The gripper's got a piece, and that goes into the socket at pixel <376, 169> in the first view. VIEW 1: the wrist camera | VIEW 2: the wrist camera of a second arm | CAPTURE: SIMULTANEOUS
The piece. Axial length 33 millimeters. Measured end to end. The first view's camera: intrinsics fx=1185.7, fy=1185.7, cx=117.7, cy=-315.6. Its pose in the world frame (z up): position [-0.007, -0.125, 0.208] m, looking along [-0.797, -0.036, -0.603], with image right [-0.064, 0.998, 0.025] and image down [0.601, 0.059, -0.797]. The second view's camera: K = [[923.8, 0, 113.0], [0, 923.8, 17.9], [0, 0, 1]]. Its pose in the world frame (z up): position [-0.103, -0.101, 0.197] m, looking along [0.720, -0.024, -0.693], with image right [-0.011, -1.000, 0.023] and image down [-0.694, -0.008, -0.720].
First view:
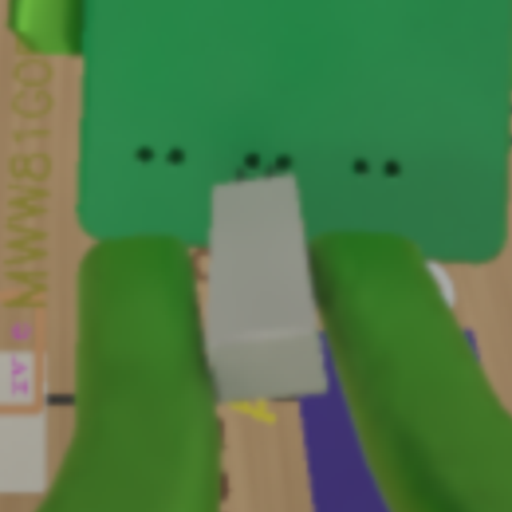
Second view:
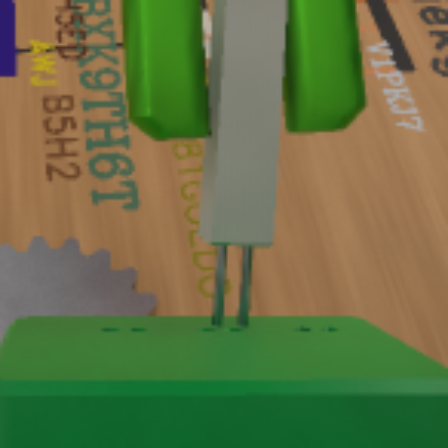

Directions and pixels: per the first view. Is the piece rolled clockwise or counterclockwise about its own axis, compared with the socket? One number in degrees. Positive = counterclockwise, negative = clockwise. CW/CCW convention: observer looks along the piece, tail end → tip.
+12.4

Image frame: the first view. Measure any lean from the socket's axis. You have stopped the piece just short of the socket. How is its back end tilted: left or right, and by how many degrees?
Left, 2.3°

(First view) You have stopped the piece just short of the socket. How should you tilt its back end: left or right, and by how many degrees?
Right, 2.3°

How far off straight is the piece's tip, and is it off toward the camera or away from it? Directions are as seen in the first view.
4.7°, away from the camera

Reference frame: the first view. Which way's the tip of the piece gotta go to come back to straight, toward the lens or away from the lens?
Toward

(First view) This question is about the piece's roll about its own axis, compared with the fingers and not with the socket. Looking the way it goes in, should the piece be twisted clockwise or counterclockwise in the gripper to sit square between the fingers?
It should be twisted clockwise in the gripper.

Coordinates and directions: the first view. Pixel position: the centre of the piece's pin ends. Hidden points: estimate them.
[256, 170]

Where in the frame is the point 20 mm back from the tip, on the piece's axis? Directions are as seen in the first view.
[261, 271]

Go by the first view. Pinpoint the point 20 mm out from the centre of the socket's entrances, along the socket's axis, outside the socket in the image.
[432, 290]

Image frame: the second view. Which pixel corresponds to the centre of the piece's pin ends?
[230, 325]

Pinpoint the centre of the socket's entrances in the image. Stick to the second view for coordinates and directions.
[124, 329]

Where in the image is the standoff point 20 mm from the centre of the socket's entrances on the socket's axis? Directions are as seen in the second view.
[125, 109]

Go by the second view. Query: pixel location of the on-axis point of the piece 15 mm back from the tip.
[240, 161]

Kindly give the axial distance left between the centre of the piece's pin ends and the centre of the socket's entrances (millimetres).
0.3

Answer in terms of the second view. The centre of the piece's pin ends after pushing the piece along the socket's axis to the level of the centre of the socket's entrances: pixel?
[230, 328]

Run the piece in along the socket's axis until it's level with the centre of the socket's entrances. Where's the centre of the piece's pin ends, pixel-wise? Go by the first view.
[255, 169]
